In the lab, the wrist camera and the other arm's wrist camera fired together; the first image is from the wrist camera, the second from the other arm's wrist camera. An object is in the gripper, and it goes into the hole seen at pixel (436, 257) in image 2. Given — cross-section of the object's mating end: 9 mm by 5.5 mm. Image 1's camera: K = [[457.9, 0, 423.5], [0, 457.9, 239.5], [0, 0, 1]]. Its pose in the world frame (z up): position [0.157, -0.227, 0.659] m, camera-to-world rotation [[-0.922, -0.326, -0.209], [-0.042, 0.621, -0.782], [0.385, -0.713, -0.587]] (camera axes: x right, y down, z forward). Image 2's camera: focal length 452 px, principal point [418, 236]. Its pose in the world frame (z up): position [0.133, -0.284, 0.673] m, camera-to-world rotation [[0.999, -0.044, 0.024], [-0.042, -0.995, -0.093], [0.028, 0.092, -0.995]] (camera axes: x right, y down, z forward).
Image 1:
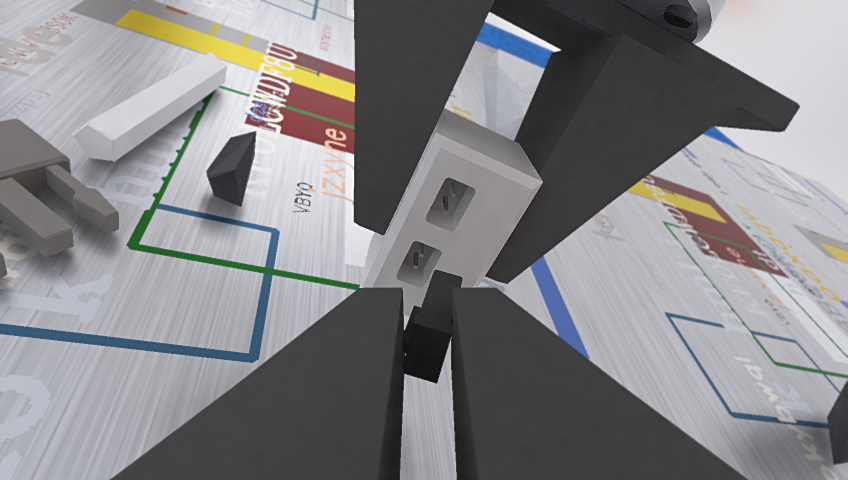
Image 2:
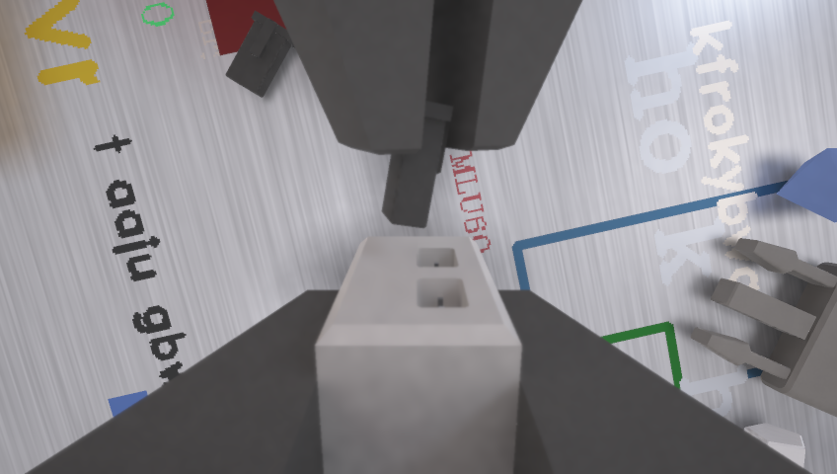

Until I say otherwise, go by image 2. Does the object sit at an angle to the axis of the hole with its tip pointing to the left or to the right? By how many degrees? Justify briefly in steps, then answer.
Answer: Tip at [402, 220]
10 mm back along its center line: [414, 155]
If it were straight, that would be at [402, 154]
The difference has a component of 12.0 px to the right
At about 6.76 px/mm, that's 12.0 / 6.76 = 1.8 mm
Its back end leans asin(1.8 / 10) = 10° that way, so its tip points to the left
=> Left, 10°
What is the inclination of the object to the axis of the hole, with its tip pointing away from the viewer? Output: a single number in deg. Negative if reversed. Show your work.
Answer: If it were straight, the object would be seen about 76° from end-on
It's seen about 80° from end-on
Its back end leans 80 - 76 = 4° away from the viewer, so its tip points toward the viewer
=> -4
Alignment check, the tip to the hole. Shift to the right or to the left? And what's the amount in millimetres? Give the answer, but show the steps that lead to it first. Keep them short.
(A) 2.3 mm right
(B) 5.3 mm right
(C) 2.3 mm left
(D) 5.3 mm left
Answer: Tip at [402, 220], hole at [436, 257]
Gap along the axis ≈ 5.9 mm
Pushed straight in, it lands at [403, 256]
Its miss has a component of 33.9 px to the left
Scale that way ≈ 6.39 px/mm
Offset = 33.9 / 6.39 = 5.3 mm
=> B
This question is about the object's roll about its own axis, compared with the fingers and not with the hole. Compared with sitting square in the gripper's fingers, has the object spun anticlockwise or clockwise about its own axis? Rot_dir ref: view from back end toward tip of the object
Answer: Clockwise
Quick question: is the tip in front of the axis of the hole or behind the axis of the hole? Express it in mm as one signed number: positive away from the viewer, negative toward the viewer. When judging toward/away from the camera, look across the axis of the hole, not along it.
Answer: 0.0
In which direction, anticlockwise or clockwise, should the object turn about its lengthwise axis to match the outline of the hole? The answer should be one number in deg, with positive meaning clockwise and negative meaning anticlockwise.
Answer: 13
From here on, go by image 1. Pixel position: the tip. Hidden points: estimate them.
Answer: [443, 291]
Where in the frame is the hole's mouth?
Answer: [418, 265]
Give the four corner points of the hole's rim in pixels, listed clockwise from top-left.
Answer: [414, 239], [443, 251], [422, 289], [394, 278]
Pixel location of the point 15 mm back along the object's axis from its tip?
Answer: [428, 343]
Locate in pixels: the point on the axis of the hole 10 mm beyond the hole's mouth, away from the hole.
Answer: [417, 294]
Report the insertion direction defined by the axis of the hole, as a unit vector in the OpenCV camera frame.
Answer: [0.01, -0.47, 0.88]
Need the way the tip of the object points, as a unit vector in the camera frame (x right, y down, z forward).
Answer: [0.20, -0.45, 0.87]
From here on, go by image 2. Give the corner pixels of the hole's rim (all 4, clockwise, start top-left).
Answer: [417, 248], [454, 248], [459, 267], [417, 267]
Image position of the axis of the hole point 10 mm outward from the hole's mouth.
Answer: [437, 193]
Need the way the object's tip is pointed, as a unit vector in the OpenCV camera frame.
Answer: [-0.18, 0.96, 0.20]
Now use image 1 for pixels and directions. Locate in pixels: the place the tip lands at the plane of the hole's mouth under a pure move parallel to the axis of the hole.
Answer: [442, 275]
